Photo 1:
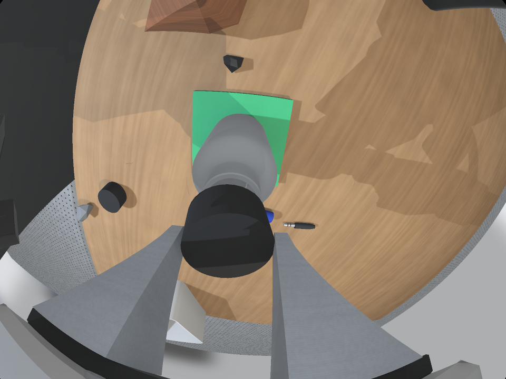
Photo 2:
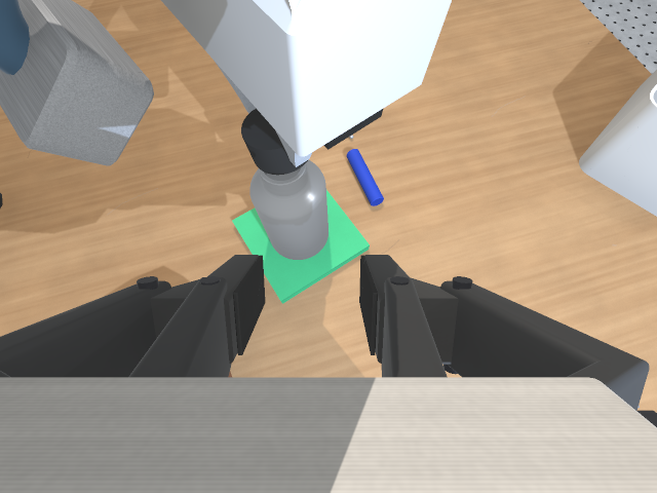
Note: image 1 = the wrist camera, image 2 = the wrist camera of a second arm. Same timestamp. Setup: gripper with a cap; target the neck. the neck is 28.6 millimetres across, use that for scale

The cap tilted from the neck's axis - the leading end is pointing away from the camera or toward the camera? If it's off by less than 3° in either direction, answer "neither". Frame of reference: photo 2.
Toward
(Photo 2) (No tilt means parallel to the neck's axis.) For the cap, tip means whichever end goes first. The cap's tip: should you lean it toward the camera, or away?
away
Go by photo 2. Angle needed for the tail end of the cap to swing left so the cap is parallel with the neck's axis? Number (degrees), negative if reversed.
-4.2
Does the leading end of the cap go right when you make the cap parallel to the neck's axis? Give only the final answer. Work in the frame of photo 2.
No
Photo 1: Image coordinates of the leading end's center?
(226, 218)
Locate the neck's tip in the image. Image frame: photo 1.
(231, 200)
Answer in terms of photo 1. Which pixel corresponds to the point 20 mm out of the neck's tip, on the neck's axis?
(228, 229)
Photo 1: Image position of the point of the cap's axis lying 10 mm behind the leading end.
(227, 234)
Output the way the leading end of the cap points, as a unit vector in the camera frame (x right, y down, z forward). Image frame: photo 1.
[-0.13, -0.50, 0.86]
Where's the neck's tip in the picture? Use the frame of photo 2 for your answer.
(282, 164)
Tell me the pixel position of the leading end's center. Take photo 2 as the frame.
(282, 150)
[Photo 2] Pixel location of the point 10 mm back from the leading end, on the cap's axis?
(278, 137)
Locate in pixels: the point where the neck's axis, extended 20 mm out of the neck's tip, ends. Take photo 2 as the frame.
(276, 140)
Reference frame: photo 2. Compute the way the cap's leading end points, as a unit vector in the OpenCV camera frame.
[0.12, 0.45, 0.89]
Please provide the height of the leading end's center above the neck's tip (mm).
11.6
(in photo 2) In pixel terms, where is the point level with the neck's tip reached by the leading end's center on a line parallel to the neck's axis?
(285, 164)
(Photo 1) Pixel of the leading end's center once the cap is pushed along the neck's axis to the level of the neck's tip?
(228, 203)
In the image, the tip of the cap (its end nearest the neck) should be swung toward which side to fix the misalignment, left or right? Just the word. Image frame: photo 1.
right
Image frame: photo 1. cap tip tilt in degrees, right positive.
-5.7
